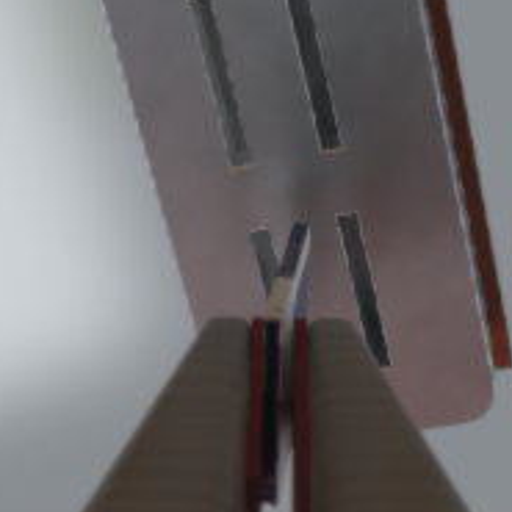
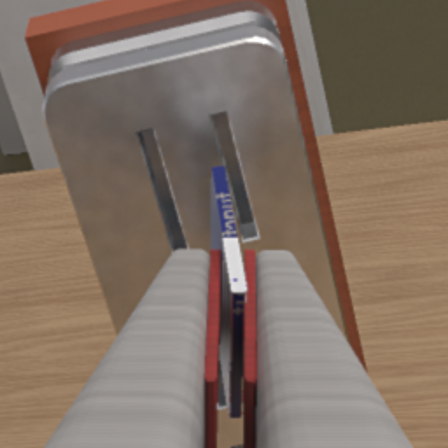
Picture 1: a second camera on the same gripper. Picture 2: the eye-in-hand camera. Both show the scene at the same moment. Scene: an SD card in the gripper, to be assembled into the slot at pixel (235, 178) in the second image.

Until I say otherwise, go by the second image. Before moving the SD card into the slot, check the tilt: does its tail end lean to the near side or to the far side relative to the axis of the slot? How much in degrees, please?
Far side, 6 degrees
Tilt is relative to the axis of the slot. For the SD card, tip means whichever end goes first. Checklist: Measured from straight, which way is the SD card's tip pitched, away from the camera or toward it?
The tip is pitched 6° toward the camera.
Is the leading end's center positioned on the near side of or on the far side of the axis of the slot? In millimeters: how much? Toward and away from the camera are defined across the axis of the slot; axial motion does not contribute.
Far side, 4.4 mm
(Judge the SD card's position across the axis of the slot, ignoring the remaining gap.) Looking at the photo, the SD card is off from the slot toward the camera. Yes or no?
No
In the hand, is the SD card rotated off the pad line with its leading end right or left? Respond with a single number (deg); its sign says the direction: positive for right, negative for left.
-6
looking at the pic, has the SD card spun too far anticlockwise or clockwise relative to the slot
clockwise
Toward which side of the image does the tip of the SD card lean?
Left
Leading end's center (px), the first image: (299, 307)
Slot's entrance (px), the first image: (278, 308)
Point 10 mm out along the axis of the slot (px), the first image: (272, 343)
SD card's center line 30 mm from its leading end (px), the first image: (272, 407)
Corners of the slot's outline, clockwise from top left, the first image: (249, 232), (267, 229), (306, 380), (288, 383)
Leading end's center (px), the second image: (216, 227)
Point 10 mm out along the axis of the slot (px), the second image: (238, 207)
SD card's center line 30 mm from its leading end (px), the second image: (236, 348)
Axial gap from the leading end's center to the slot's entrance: 8.2 mm
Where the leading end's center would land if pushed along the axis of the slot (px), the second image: (214, 203)
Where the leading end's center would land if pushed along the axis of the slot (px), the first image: (303, 279)
